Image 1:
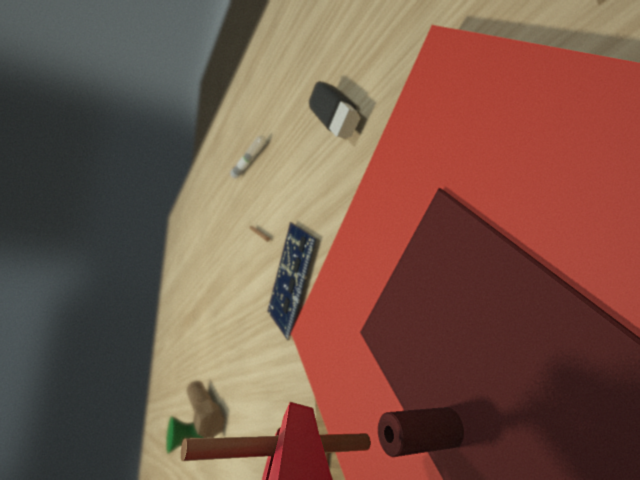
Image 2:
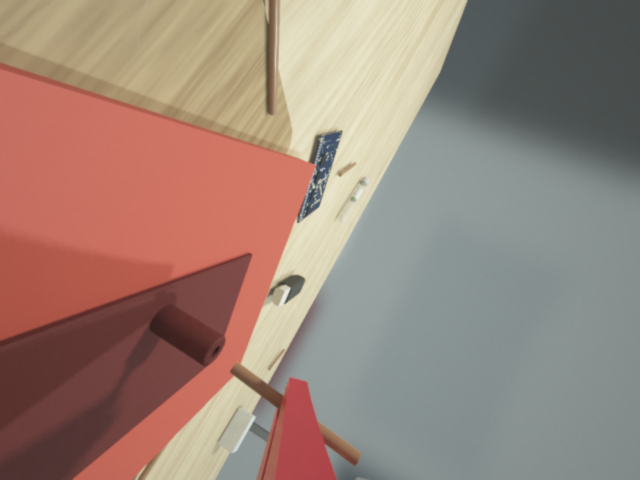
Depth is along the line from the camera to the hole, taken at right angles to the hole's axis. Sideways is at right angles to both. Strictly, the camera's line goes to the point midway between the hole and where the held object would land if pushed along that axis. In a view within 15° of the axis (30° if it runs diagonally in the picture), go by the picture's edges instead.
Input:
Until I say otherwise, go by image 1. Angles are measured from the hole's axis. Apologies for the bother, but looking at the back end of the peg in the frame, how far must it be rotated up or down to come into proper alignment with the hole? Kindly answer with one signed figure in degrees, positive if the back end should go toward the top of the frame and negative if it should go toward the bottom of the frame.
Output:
-3°
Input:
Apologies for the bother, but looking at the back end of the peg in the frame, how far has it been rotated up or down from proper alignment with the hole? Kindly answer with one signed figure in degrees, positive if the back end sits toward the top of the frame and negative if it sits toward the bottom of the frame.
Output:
+3°
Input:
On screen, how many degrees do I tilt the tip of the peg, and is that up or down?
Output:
3°, up
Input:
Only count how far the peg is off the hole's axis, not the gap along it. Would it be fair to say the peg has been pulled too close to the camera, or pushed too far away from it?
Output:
pulled
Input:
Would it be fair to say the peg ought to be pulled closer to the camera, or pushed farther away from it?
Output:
pushed
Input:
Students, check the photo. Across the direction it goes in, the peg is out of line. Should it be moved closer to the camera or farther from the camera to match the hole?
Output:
Farther
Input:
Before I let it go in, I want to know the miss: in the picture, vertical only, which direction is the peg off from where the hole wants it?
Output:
Down
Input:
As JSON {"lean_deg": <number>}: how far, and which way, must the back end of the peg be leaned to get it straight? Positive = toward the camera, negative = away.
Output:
{"lean_deg": -5}
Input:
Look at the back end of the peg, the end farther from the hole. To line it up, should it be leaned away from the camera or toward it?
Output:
Away
